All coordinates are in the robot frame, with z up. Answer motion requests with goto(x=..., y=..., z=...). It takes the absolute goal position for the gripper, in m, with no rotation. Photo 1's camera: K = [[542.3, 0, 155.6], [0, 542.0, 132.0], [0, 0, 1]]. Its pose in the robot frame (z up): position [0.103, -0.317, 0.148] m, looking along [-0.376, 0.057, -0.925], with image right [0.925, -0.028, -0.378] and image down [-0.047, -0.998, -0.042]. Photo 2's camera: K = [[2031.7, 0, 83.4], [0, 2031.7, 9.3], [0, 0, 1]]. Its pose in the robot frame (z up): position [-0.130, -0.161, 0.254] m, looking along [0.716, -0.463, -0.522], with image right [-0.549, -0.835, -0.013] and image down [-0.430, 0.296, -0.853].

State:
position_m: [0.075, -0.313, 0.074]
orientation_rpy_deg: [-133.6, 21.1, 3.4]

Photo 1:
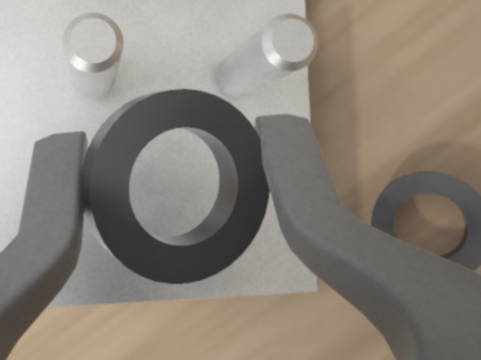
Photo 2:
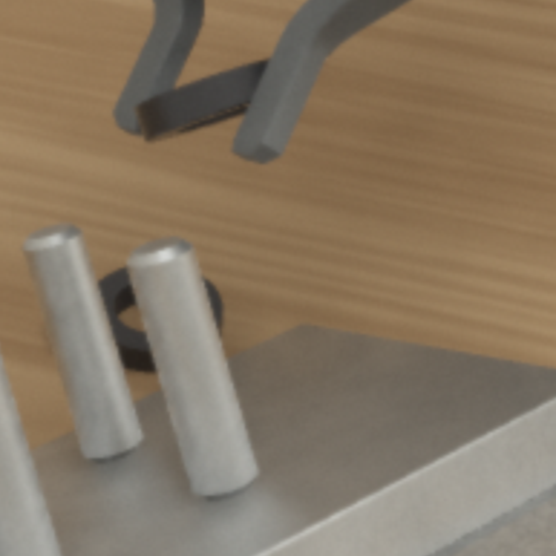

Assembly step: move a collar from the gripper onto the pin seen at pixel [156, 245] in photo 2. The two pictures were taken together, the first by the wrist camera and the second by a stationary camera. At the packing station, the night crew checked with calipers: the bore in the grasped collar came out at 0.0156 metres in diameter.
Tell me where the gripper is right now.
[0.075, -0.313, 0.074]
